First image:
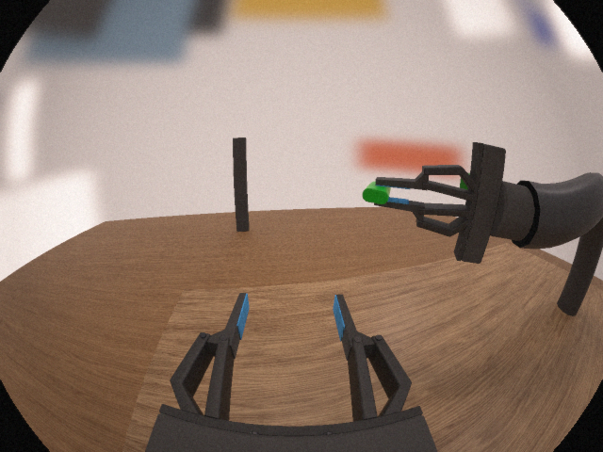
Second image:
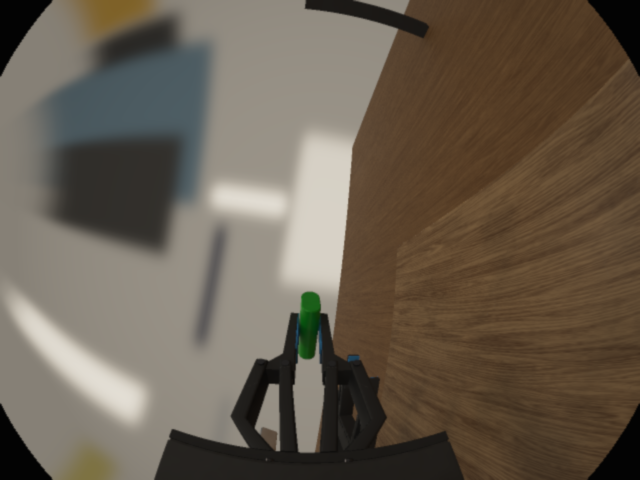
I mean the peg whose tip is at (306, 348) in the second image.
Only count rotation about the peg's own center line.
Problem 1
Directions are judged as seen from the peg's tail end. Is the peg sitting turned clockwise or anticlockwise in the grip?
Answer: Anticlockwise
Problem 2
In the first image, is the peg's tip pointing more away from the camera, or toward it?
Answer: Toward
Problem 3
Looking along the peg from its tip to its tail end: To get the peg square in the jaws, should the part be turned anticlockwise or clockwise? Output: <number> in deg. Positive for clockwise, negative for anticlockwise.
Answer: -3
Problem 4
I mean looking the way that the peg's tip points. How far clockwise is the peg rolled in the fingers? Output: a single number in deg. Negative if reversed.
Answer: -3
